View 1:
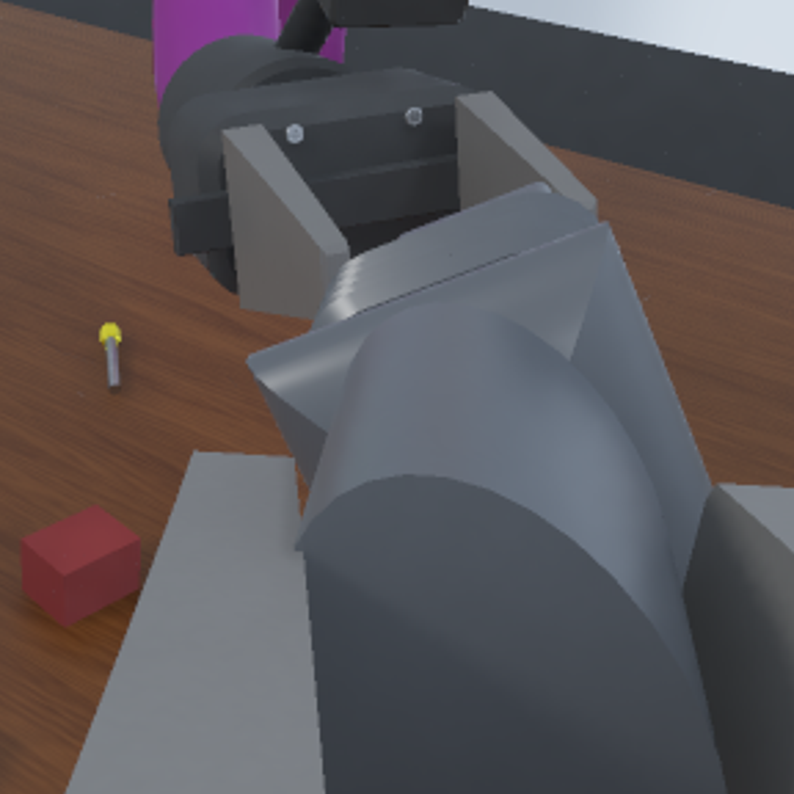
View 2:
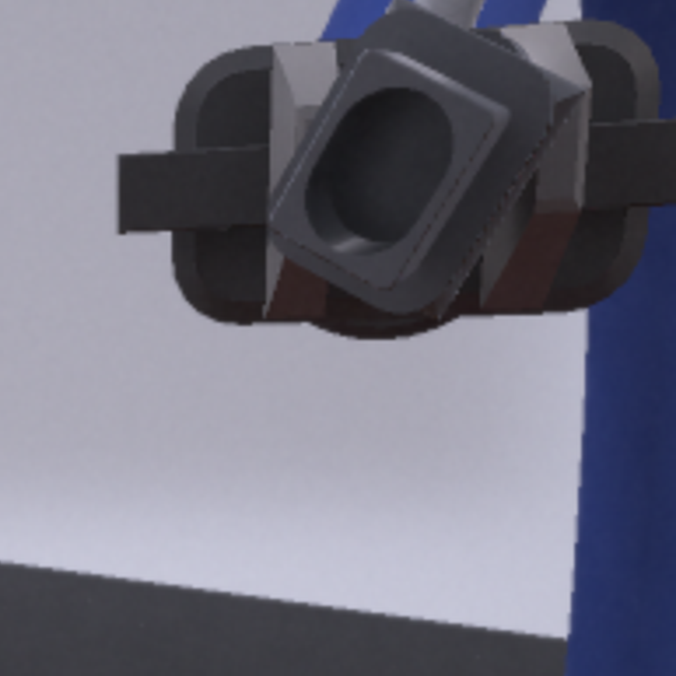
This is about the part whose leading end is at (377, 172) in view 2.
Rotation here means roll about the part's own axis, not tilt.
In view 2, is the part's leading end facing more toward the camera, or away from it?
Toward

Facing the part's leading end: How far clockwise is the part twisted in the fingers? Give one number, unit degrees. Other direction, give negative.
29

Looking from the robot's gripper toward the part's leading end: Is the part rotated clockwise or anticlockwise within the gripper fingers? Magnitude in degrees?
Anticlockwise, 29 degrees

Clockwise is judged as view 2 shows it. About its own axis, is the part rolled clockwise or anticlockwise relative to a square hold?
Clockwise

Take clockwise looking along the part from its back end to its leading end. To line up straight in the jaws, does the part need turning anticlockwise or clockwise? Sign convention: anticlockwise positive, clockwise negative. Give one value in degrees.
-29
